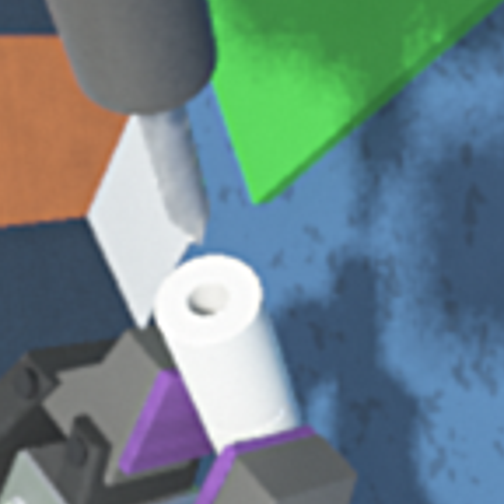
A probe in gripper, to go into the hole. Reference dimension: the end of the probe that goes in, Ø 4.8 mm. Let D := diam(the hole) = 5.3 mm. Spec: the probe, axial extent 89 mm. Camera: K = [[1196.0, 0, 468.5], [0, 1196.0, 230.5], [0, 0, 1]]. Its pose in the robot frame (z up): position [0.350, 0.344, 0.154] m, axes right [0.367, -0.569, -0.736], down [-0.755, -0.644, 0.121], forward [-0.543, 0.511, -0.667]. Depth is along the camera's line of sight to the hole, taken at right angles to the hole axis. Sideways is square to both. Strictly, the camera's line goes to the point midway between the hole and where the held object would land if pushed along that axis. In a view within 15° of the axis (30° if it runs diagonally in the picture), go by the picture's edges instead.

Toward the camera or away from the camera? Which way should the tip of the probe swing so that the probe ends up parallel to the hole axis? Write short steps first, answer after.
If it were straight, the probe would be seen about 39° from end-on
It's seen about 30° from end-on
Its tail end leans 39 - 30 = 9° toward the camera, so its tip points away from the camera
Answer: Toward
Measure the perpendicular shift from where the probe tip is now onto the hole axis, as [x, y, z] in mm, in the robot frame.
[-0.6, 0.3, 1.0]
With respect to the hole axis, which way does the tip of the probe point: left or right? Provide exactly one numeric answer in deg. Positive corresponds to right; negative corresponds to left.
-2
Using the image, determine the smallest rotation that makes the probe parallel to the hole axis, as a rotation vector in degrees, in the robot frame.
[-4, -1, 8]
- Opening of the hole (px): (207, 297)
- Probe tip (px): (197, 241)
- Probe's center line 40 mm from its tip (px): (134, 14)
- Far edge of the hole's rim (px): (201, 281)
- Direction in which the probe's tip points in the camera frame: [-0.06, 0.50, 0.87]
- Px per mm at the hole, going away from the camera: 6.6
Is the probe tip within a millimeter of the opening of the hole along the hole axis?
No
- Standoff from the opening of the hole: 10.8 mm
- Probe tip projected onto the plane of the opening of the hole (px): (217, 294)
